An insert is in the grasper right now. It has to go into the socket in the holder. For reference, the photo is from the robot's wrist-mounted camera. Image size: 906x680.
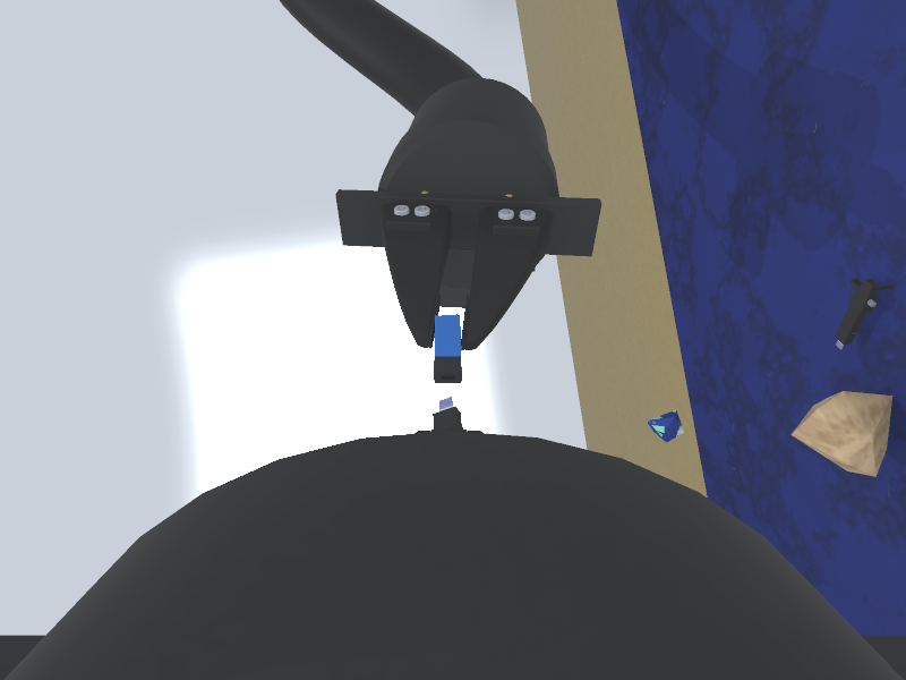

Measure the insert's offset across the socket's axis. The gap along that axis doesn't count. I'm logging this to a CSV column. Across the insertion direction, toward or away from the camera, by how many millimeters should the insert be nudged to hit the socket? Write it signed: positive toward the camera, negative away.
-1.3

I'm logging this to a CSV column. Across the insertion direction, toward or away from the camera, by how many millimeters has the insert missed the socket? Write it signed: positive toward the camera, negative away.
1.3

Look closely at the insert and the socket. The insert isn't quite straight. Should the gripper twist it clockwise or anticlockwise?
clockwise

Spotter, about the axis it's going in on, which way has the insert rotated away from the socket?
Counterclockwise

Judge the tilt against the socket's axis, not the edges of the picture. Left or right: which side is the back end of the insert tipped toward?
Right
